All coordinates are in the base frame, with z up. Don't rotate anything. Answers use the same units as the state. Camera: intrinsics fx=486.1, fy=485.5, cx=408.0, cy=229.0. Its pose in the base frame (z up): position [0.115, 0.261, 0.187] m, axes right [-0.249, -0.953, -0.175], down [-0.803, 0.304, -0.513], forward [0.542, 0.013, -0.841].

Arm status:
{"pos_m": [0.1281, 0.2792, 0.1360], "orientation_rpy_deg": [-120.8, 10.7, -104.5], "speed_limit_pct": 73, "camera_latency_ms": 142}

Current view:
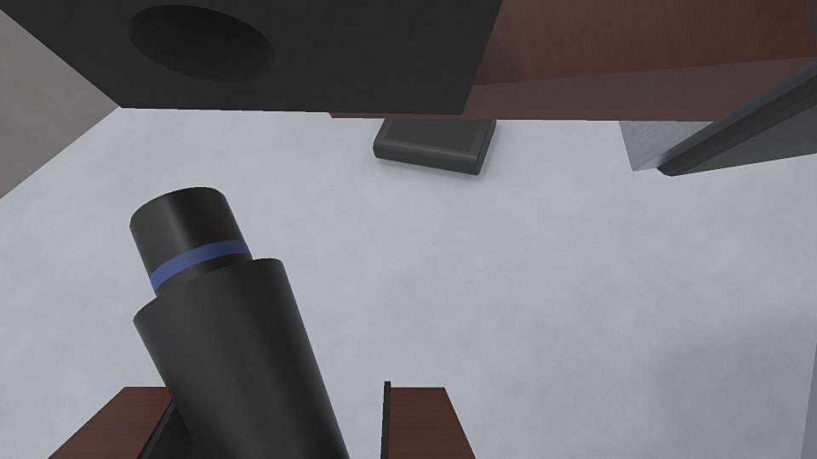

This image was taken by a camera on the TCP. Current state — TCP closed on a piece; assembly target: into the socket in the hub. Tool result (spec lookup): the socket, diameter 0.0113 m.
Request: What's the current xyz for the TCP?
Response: [0.1281, 0.2792, 0.1360]
